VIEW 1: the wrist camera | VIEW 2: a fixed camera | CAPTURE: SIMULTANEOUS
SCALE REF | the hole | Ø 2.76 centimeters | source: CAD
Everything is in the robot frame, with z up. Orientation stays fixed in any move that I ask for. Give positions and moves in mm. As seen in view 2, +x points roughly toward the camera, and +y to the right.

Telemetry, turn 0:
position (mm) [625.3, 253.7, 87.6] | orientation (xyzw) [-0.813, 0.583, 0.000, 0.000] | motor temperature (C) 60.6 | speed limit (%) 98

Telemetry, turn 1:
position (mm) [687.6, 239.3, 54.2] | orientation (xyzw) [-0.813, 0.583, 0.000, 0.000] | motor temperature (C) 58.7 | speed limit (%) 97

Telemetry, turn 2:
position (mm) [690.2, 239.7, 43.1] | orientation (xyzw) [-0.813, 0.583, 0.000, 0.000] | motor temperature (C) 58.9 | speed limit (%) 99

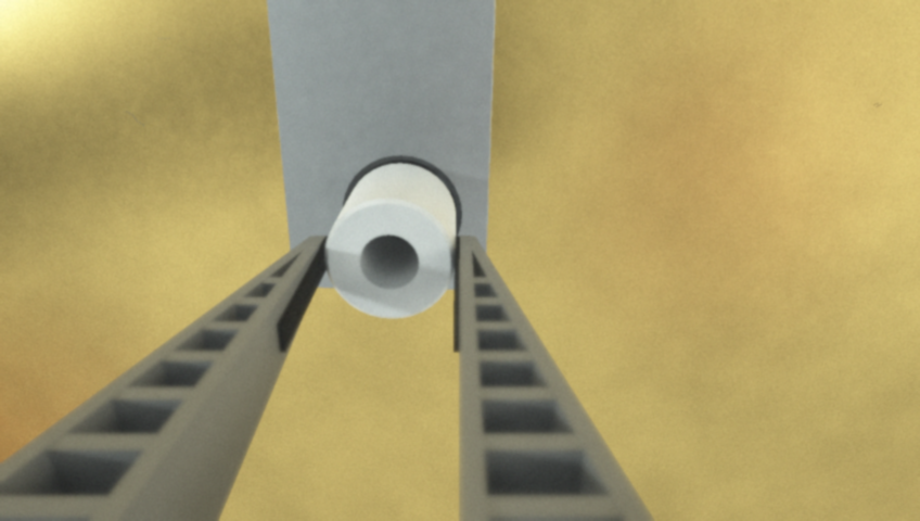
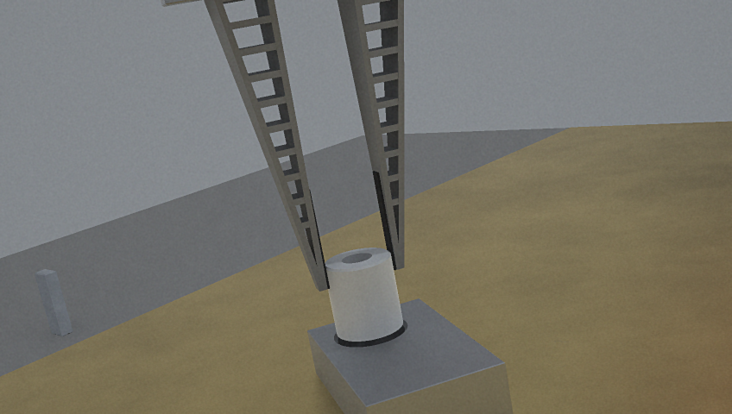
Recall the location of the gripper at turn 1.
[687.6, 239.3, 54.2]

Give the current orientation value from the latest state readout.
[-0.813, 0.583, 0.000, 0.000]

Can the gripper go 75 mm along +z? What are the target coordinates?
[690.2, 239.7, 118.1]
